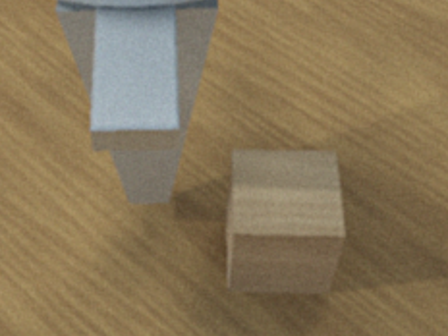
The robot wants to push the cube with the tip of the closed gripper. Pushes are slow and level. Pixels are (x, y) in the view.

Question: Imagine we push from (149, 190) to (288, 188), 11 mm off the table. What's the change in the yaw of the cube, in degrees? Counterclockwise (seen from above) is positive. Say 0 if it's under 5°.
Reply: -43
